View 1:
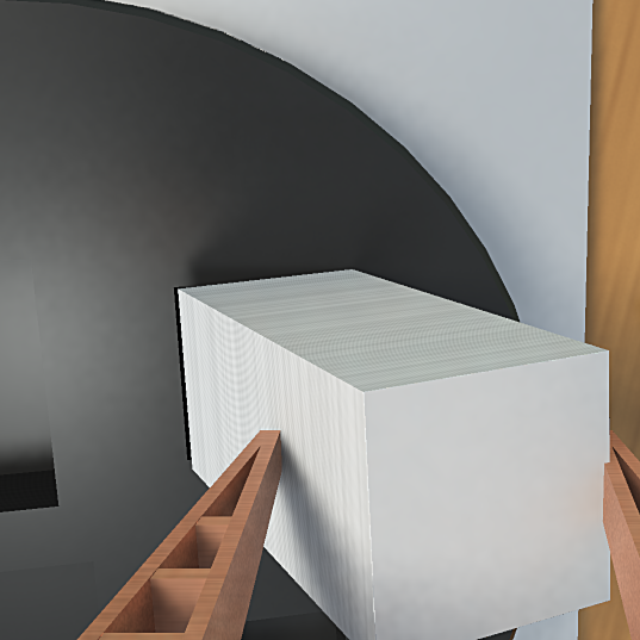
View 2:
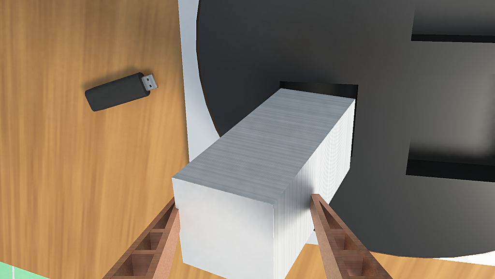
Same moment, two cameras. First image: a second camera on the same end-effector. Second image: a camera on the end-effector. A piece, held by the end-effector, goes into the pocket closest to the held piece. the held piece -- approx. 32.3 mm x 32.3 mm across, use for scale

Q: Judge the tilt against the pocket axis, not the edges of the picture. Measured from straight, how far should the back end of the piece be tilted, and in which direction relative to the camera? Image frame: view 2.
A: 7°, toward the camera
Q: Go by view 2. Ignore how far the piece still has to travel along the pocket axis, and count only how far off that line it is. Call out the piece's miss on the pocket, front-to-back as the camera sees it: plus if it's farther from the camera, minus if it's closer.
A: +2 mm
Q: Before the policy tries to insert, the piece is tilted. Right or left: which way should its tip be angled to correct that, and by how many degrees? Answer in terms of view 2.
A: Left, 14 degrees
